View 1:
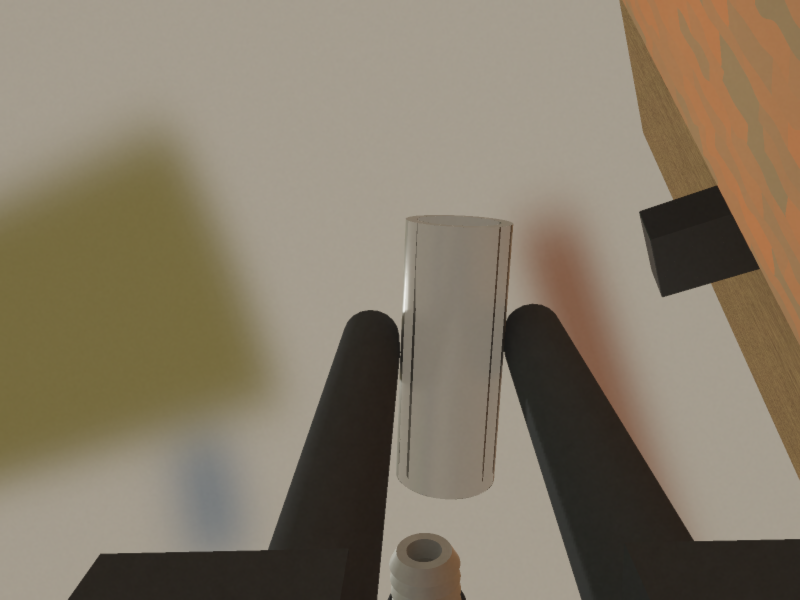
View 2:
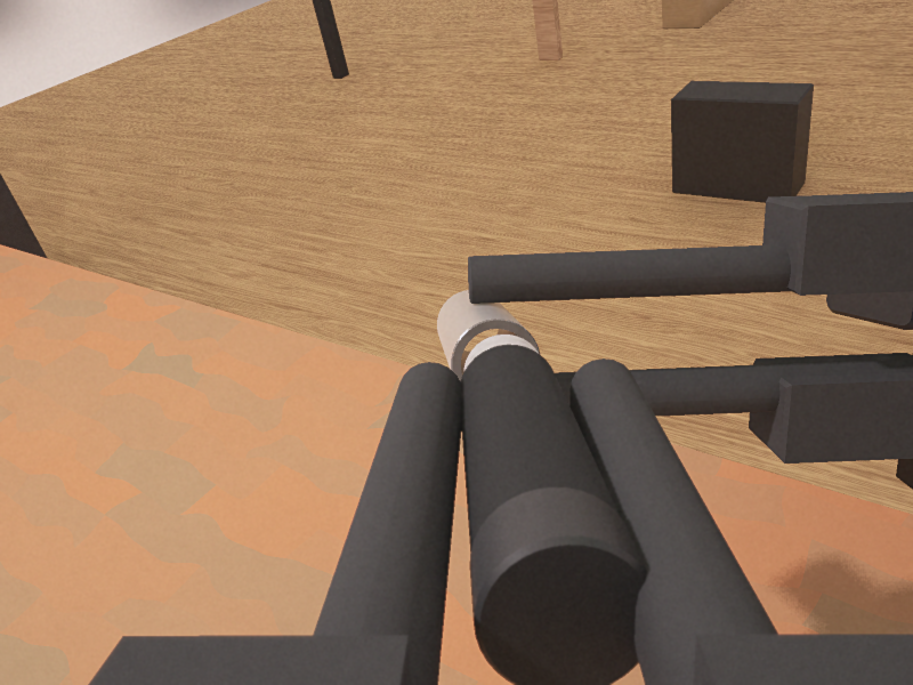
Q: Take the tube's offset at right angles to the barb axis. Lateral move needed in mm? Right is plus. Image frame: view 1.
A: -5.0 mm

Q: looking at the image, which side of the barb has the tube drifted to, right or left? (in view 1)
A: right

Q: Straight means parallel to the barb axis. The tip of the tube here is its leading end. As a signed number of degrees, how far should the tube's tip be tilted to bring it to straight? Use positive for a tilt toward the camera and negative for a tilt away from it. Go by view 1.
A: -4°

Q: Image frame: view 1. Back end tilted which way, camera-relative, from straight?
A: Away from the camera.

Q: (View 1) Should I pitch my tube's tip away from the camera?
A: Yes.

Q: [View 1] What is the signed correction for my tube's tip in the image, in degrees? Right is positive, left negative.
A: 5°

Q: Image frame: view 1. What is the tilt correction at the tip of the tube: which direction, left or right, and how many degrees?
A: Right, 5°
